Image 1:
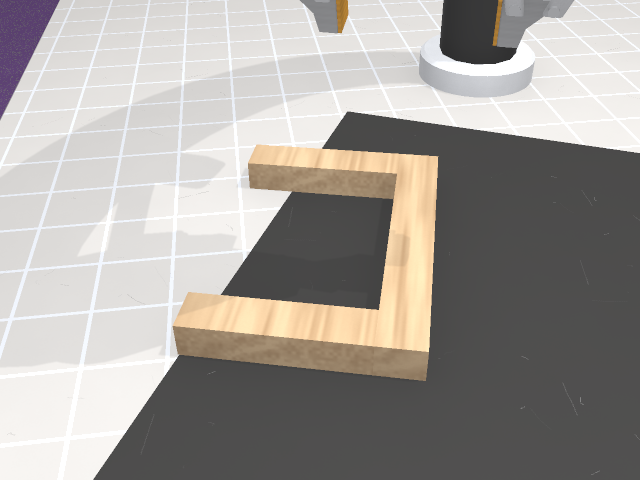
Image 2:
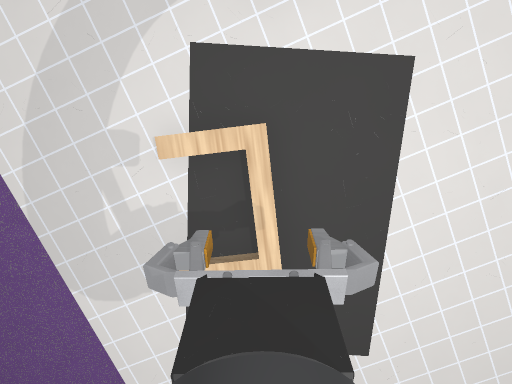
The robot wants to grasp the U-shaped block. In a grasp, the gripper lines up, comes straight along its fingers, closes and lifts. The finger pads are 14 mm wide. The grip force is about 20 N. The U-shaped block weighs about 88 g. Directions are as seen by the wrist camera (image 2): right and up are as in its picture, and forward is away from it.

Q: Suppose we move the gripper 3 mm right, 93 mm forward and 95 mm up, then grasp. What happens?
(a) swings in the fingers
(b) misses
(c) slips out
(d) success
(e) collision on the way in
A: e

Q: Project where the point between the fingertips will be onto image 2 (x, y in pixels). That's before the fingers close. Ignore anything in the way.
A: [261, 129]

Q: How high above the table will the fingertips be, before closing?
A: 17 mm

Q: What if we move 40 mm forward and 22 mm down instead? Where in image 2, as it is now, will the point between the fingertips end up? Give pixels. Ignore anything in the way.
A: [259, 256]

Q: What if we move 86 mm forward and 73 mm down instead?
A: [258, 298]

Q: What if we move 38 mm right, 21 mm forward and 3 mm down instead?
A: [309, 237]

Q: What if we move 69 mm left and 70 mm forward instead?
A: [185, 225]
